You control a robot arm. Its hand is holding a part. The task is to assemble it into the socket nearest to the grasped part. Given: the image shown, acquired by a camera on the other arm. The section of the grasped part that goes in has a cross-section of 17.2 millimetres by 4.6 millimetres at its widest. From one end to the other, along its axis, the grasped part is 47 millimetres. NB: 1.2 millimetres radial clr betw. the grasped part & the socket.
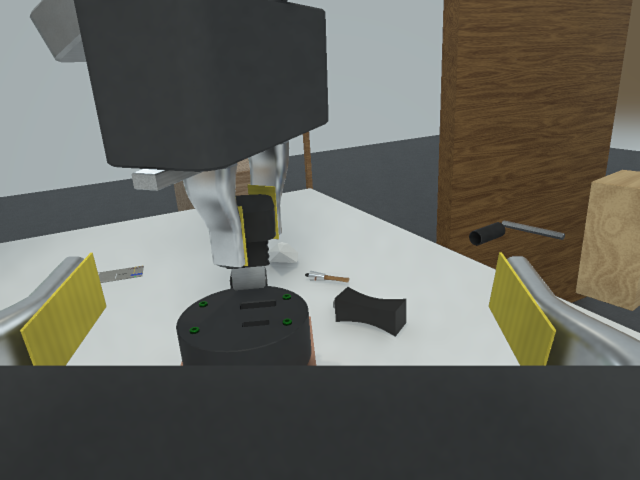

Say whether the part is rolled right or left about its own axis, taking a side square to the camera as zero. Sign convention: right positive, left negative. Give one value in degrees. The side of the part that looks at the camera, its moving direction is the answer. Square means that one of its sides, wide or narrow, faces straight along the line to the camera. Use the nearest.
0.6
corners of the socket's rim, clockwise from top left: (240, 302), (275, 299), (275, 305), (239, 308)
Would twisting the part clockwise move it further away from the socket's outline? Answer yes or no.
No
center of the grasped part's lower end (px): (249, 287)
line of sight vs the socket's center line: 62.6°
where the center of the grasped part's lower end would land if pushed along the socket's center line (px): (251, 307)
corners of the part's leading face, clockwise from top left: (234, 286), (263, 284), (264, 287), (234, 290)
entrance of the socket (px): (257, 304)
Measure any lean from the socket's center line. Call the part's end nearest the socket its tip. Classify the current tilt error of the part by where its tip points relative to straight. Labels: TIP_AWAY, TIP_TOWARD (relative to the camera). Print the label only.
TIP_AWAY
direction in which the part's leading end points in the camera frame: [0.01, 0.93, 0.37]
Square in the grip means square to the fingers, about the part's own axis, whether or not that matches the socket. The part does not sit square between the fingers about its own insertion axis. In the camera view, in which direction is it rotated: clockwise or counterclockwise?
Counterclockwise
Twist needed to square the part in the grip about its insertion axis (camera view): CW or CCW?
CW
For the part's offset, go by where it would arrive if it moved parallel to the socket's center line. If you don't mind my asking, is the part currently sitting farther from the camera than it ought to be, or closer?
closer
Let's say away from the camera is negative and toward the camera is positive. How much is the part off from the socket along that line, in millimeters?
+2.9 mm
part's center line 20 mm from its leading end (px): (246, 252)
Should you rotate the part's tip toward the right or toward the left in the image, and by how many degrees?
Toward the right, 2.3°
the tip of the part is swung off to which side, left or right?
left
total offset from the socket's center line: 0.0046 m
